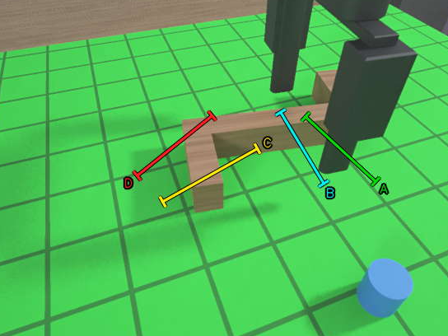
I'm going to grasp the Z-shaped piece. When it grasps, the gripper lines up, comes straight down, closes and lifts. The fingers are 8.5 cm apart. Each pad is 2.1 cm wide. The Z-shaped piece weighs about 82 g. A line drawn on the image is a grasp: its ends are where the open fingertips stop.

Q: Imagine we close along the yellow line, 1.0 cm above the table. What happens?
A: A finger hits the Z-shaped piece on the way in.
